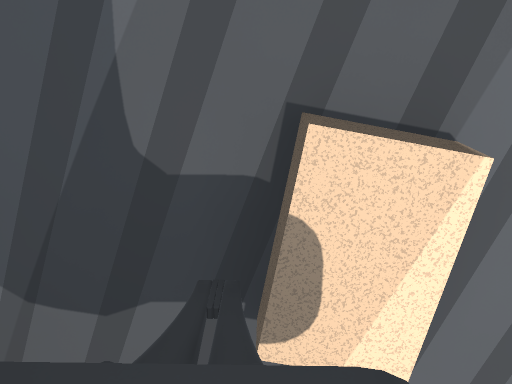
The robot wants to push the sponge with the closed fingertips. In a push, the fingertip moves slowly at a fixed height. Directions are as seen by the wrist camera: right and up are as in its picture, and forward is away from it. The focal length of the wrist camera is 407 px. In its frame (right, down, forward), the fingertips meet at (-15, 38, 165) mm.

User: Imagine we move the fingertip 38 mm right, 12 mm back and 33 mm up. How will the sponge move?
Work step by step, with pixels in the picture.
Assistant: The push goes from (219, 284) to (316, 204).
In the picture, it goes mostly right.
The center of mass is at (355, 251). Projected to the push's height, it's at (360, 263).
The push's line passes above the center of mass.
Pushing right, above the center of mass, turns it clockwise.
Answer: It slides, and turns clockwise by about 20° (seen from above).

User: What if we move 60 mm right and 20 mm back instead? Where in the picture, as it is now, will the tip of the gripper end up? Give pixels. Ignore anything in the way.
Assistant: (382, 297)

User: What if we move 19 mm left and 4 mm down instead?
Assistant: (171, 295)
